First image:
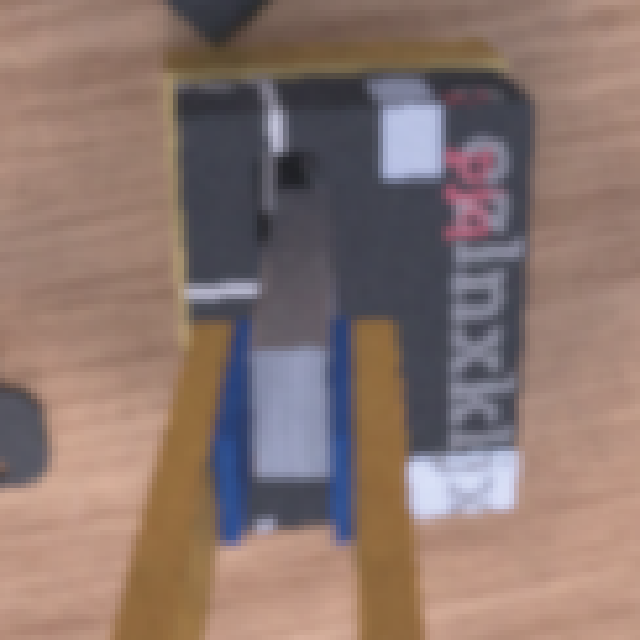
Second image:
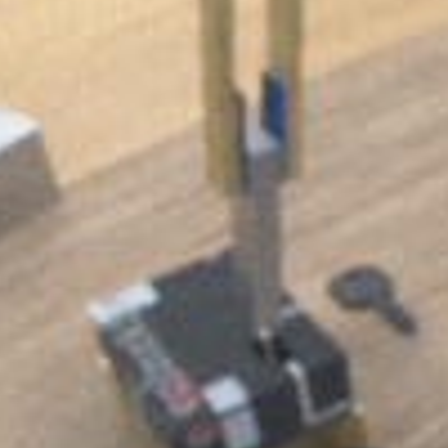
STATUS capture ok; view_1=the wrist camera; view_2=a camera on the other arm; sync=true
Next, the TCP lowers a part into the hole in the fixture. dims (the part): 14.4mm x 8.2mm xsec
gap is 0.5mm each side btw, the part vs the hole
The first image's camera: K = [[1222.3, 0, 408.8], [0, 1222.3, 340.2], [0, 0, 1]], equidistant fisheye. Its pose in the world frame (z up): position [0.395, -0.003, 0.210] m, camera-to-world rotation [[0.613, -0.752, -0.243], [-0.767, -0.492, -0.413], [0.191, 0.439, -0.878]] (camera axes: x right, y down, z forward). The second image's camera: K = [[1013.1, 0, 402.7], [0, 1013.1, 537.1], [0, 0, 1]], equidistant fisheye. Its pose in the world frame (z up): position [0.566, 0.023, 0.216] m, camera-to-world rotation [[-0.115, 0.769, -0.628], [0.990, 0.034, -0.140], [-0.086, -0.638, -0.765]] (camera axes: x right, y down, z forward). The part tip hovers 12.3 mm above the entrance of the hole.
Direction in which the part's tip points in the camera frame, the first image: [-0.05, -0.41, 0.91]
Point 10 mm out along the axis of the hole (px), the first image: [293, 224]
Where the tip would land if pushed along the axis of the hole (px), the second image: [267, 351]
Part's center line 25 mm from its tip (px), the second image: [256, 238]
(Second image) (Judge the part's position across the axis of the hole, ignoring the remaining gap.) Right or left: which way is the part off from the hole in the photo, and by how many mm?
Left, 2 mm
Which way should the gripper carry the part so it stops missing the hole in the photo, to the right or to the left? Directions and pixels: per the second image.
It should carry it to the right.
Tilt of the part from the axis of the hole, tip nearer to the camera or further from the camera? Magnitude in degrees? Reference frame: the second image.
0°
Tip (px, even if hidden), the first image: [305, 237]
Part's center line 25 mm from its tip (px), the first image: [299, 305]
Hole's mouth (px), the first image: [286, 201]
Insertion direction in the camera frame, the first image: [-0.19, -0.44, 0.88]
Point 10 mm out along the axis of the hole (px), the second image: [267, 323]
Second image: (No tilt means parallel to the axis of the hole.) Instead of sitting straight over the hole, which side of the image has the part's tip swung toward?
Left
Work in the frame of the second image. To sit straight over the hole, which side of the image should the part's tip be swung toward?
Right
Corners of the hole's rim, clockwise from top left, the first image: [254, 153], [316, 150], [318, 246], [257, 250]
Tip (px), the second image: [259, 316]
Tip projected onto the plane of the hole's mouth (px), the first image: [295, 207]
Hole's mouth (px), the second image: [273, 351]
